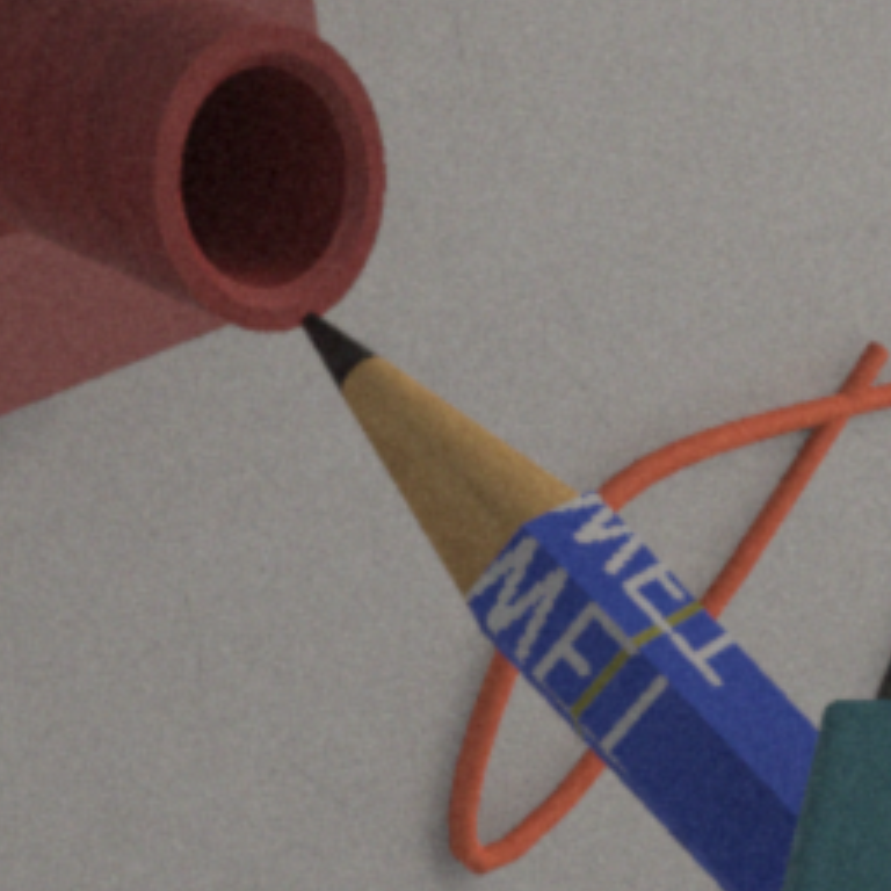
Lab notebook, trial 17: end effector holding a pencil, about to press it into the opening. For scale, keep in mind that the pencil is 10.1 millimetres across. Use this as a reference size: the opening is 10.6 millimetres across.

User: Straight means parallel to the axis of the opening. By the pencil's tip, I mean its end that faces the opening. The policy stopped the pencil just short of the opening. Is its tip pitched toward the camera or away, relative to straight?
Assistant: Its tip is pitched toward the camera.
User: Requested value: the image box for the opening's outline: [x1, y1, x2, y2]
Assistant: [191, 70, 357, 292]
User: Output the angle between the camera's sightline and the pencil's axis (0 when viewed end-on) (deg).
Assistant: 59.7°
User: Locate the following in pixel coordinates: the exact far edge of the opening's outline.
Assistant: (351, 220)
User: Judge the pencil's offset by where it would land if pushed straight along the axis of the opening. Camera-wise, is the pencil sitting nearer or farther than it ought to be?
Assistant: farther
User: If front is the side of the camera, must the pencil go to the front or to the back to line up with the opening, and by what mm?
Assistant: To the front, 1.8 mm.
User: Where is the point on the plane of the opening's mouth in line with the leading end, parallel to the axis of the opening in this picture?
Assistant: (275, 304)
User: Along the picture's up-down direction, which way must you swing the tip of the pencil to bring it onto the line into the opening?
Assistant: Downward
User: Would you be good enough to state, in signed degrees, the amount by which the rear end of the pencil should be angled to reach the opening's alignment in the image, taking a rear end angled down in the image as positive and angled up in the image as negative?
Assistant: -22.5°
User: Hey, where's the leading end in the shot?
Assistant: (308, 319)
